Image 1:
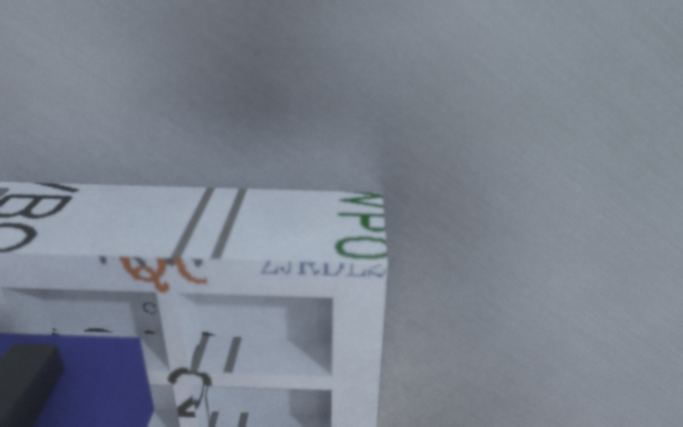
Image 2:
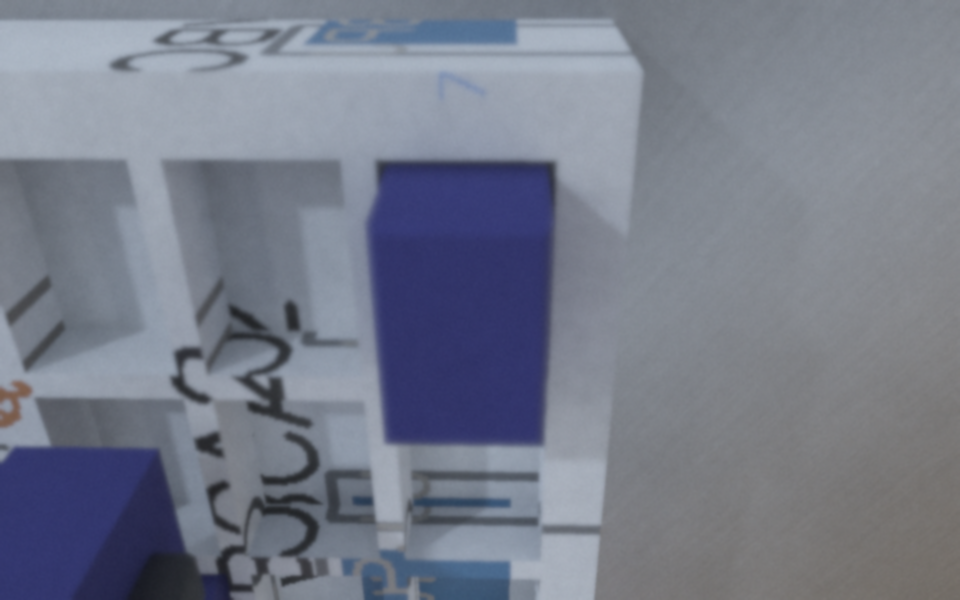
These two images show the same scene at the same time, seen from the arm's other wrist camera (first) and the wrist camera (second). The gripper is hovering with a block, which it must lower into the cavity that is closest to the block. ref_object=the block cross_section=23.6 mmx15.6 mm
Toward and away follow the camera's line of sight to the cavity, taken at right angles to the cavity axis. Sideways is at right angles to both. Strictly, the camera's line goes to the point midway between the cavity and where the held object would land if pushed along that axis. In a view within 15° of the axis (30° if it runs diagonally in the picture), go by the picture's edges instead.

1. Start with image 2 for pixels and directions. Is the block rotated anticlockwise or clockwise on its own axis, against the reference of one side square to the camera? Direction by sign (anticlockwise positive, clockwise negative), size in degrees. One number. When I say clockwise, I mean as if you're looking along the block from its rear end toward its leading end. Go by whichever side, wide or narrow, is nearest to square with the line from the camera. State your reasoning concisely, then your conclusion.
Across its leading end, its midline runs from [54, 521] to [176, 523]
Square to the camera, that would run from [55, 496] to [173, 548]
So it's rolled about 34° anticlockwise
Answer: 34
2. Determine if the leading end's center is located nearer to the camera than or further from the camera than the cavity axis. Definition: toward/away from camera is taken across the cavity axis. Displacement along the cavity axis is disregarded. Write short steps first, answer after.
Image 2: leading end at [115, 522], cavity at [133, 481]
Image 1: leading end at [76, 369], cavity at [89, 330]
Let g be the gap along the axis, d the offset away from image 2's camera, and s the offset to the right in image 2
s ≈ 0.6 mm
In image 2 it looks 4.8 mm out along the axis: 0.75 g + 0.66 d = 4.8
In image 1 it looks 1.4 mm across the axis (right is positive): -1.0 d = 1.4
Solving: g = 7.6 mm, d = -1.4 mm
Answer: nearer
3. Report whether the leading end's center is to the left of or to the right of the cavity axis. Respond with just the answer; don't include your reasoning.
right
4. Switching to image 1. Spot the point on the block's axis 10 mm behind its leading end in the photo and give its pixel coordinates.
[45, 419]
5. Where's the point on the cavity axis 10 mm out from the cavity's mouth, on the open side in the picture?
[62, 374]
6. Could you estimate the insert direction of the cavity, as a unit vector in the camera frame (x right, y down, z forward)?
[0.02, -0.49, 0.87]
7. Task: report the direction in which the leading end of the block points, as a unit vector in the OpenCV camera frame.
[0.02, -0.49, 0.87]
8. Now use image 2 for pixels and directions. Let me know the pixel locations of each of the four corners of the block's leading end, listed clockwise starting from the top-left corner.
[26, 446], [156, 448], [194, 590], [79, 588]
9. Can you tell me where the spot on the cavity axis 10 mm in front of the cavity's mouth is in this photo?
[96, 543]
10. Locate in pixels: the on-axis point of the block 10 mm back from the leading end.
[73, 594]
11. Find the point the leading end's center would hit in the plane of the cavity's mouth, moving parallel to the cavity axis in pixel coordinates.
[142, 476]
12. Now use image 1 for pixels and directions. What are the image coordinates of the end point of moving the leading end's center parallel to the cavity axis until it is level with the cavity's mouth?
[95, 336]
